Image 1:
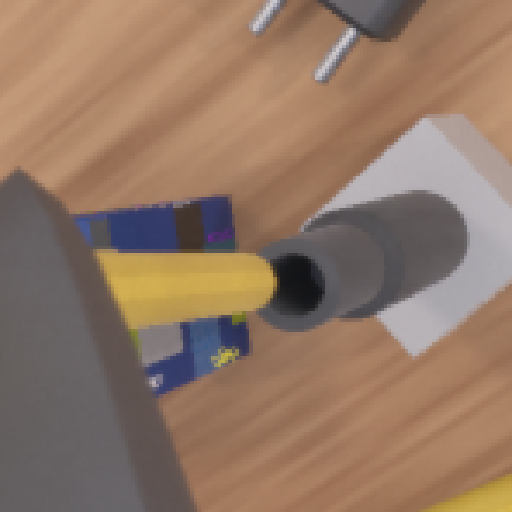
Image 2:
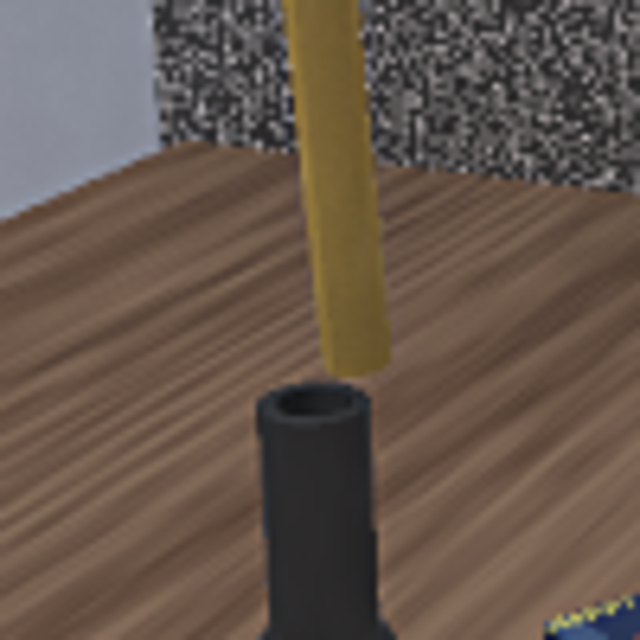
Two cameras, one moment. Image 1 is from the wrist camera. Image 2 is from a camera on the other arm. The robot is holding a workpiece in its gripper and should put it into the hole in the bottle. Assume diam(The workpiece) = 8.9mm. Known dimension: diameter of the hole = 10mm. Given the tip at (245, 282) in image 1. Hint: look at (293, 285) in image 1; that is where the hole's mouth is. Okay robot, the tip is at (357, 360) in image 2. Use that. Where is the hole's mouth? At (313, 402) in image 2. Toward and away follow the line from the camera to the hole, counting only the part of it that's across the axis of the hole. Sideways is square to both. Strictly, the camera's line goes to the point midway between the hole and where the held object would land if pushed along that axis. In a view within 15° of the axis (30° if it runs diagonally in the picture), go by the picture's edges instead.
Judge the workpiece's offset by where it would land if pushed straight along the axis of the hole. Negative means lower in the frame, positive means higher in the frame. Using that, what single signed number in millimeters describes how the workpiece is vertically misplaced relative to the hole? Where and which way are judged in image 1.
+3 mm
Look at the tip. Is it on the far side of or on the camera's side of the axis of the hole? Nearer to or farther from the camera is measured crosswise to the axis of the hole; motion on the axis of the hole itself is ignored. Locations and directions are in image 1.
Far side
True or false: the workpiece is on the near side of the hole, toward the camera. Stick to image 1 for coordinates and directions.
False
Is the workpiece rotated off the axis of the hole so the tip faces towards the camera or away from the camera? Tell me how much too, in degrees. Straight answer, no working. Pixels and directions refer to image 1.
Away, 7 degrees
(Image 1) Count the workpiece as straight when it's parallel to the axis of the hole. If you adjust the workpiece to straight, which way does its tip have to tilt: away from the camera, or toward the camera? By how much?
Toward the camera, 7 degrees
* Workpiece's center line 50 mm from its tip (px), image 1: (164, 287)
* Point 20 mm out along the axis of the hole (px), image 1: (255, 299)
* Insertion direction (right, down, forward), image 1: [0.47, -0.04, 0.88]
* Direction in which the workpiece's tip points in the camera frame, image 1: [0.38, 0.05, 0.92]
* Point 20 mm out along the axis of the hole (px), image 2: (304, 253)
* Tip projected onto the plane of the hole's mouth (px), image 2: (359, 395)
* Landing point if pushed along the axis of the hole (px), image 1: (254, 279)
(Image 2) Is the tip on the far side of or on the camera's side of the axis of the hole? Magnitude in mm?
Far side, 2 mm
